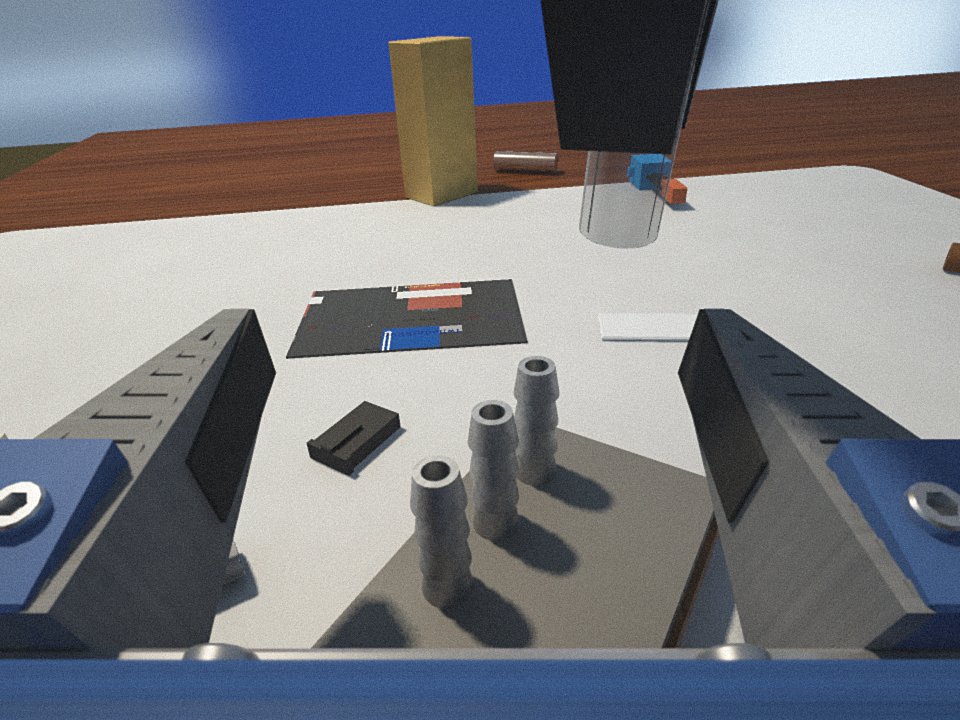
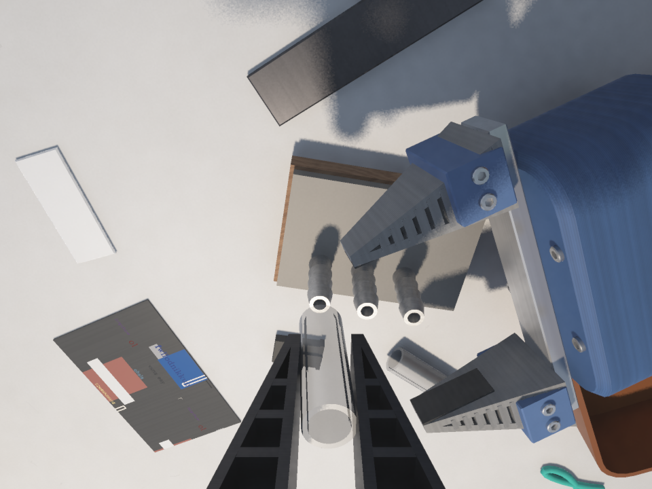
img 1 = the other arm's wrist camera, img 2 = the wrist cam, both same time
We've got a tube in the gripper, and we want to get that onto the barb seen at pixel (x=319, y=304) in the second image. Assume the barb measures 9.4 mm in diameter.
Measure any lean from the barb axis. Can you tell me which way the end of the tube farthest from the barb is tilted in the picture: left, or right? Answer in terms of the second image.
Right
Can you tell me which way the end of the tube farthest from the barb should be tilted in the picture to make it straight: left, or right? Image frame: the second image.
Left
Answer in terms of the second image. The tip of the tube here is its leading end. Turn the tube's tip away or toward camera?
toward
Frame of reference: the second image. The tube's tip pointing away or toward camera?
away
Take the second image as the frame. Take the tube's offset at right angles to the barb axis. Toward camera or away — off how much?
14 mm toward the camera.
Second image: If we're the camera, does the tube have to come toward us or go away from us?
away from us
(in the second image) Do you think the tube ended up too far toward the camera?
Yes
